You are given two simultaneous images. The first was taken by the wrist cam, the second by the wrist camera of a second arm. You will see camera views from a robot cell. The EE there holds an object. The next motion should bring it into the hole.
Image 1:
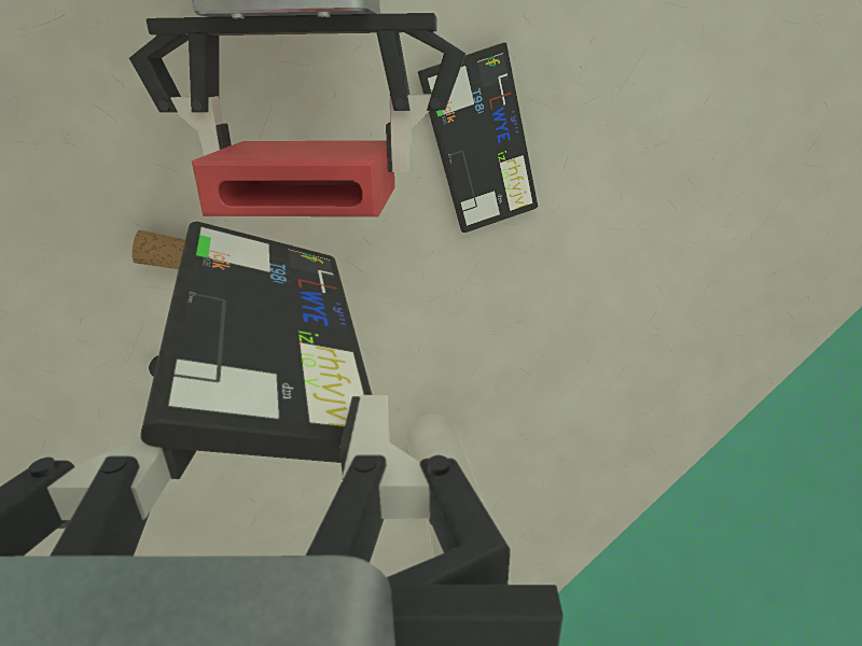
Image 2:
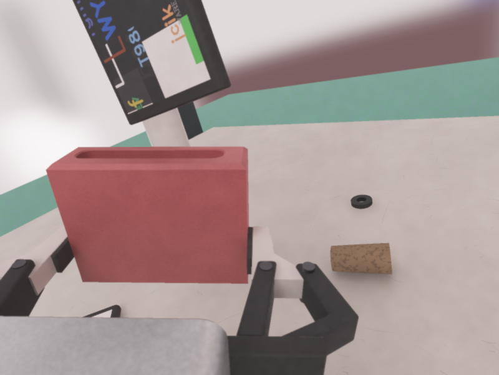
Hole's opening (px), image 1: [289, 193]
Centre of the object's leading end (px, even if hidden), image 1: [265, 248]
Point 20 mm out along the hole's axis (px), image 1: [273, 206]
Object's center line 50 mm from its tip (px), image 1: [268, 316]
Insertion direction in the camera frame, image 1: [0.06, -0.45, 0.89]
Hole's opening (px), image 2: [150, 153]
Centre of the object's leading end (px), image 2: [176, 107]
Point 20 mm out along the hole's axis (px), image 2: [142, 102]
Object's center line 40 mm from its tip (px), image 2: [136, 9]
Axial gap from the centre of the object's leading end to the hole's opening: 14 mm
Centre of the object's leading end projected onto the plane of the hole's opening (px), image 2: [180, 139]
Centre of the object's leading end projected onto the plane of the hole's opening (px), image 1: [276, 237]

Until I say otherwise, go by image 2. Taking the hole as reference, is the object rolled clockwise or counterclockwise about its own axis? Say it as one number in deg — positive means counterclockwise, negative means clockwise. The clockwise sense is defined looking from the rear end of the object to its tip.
-24

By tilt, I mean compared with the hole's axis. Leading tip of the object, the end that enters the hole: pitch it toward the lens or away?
Away

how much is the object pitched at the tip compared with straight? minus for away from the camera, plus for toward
+14°

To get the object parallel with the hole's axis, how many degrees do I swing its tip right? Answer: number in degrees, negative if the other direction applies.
-16

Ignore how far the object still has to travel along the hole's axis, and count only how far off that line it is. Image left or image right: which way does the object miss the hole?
Image right

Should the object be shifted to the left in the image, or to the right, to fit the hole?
It should be shifted to the left.

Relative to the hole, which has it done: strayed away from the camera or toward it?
away

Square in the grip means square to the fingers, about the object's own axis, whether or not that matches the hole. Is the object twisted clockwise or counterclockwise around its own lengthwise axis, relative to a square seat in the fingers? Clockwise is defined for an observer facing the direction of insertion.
Clockwise
